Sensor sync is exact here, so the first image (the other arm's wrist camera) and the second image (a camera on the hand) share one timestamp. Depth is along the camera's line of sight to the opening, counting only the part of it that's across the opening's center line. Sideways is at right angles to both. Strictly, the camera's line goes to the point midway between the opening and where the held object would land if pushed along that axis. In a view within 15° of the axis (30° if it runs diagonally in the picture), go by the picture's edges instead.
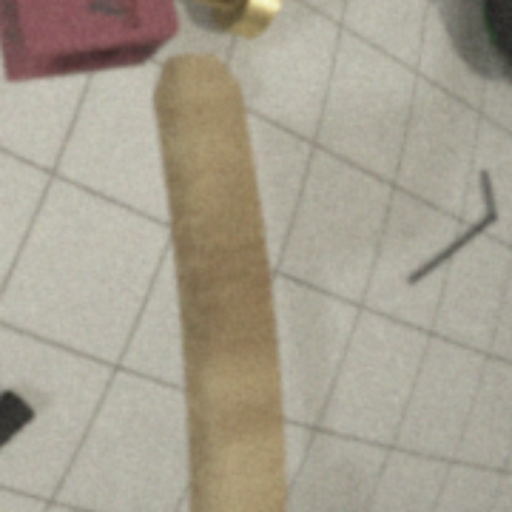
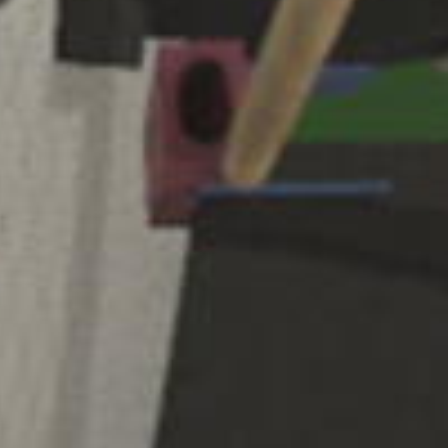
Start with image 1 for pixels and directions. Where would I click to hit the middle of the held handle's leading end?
x=191, y=59
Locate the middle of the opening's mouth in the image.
x=91, y=59
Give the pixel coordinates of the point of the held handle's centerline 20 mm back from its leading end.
x=218, y=223
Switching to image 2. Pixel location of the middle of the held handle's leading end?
x=244, y=158
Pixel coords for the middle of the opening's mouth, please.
x=204, y=98
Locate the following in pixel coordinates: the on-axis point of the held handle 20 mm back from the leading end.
x=269, y=104
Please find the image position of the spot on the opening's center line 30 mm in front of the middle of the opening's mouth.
x=226, y=19
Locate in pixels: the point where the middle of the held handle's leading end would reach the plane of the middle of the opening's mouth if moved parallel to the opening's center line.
x=242, y=165
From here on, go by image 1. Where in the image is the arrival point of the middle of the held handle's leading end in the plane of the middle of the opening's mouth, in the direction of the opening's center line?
x=185, y=35
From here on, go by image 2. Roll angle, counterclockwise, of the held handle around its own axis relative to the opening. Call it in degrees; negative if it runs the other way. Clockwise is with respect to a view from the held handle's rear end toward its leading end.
-15.6
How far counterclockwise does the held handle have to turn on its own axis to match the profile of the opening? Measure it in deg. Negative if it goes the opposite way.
+15.6
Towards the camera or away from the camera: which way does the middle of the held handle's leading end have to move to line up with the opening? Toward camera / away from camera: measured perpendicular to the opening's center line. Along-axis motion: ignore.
away
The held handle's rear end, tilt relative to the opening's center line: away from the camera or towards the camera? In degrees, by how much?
4.4 degrees away
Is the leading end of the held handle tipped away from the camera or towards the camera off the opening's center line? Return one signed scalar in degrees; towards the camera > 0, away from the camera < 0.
+4.4
